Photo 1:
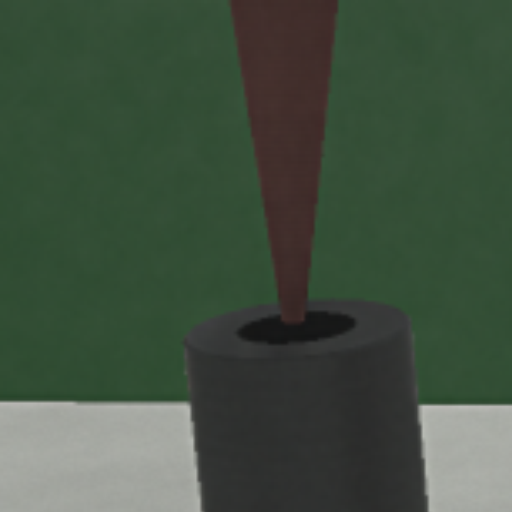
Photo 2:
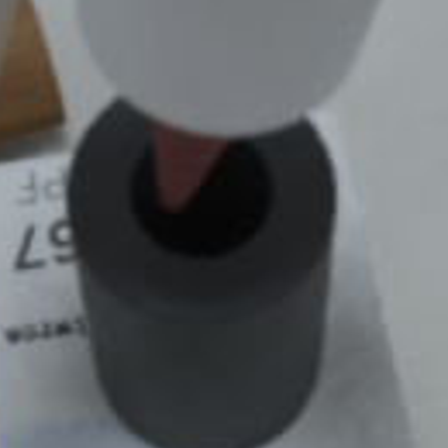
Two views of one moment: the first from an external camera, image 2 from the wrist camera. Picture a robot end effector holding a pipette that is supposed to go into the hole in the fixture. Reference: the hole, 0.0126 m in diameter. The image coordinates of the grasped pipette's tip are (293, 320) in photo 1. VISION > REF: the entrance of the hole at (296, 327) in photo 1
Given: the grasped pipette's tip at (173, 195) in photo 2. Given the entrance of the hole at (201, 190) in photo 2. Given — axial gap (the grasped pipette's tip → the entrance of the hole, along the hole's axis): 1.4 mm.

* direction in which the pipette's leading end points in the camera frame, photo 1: [0.01, 0.96, 0.28]
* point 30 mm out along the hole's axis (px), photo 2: (194, 27)
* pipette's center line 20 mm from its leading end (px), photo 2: (198, 95)
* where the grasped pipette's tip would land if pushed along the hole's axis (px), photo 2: (174, 202)
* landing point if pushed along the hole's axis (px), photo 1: (294, 334)
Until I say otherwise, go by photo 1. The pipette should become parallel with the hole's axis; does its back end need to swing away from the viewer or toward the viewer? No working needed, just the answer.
toward
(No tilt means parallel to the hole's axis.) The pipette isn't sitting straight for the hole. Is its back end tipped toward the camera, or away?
Away
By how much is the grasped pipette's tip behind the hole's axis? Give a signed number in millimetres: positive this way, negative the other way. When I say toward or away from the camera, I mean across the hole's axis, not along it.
-2.6
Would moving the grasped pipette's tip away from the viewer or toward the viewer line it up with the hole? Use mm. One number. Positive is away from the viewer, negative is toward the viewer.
+2.6
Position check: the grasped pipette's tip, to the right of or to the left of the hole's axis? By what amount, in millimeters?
0.3 mm left
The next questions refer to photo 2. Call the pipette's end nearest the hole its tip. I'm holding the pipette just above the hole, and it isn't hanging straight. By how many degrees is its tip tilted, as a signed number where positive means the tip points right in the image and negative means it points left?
-7°
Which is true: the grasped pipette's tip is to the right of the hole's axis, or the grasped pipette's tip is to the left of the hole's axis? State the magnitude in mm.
2.4 mm left
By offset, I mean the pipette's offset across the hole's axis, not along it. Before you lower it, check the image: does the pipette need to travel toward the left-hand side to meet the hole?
No
